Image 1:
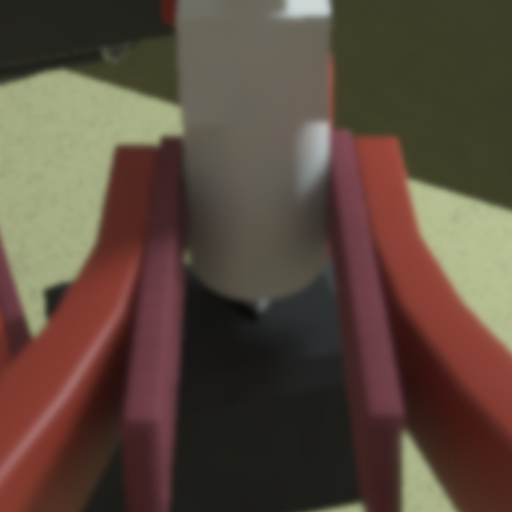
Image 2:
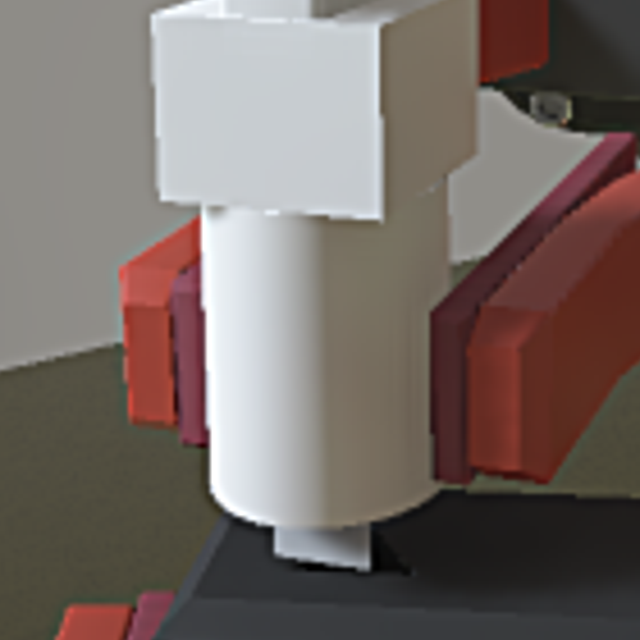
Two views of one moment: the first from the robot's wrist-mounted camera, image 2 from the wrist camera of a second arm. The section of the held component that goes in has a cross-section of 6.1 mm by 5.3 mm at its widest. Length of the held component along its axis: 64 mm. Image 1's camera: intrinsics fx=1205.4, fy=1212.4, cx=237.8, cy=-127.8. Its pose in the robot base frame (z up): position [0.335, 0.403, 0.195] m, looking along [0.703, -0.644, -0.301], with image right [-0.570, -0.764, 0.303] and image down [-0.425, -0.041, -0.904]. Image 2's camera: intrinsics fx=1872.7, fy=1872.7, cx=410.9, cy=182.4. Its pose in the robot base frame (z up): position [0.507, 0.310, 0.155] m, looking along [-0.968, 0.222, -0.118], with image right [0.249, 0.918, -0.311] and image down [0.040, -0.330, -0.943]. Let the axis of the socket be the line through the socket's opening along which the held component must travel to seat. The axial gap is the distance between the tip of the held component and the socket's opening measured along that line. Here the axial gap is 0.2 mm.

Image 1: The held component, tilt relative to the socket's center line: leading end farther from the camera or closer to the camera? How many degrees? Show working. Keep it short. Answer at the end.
If it were straight, the held component would be seen about 53° from end-on
It's seen about 53° from end-on
Its rear end leans 53 - 53 = 0°
Answer: 0°
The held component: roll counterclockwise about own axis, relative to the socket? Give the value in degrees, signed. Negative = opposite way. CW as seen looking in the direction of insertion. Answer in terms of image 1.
-13
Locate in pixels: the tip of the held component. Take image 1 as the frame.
(258, 291)
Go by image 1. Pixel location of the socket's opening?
(244, 294)
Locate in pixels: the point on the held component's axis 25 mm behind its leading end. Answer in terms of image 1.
(253, 60)
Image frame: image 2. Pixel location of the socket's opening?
(357, 555)
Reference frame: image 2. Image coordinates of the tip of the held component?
(333, 551)
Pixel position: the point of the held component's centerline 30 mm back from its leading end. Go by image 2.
(323, 52)
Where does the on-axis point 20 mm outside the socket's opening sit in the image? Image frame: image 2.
(350, 229)
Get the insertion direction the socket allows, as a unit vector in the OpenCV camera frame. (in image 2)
[0.01, 0.97, 0.24]
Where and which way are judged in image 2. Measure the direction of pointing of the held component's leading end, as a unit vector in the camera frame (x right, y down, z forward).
[0.01, 0.97, 0.24]
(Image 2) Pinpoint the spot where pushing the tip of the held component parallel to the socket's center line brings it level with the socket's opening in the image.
(333, 553)
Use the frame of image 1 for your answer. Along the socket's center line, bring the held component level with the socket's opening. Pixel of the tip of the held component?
(258, 292)
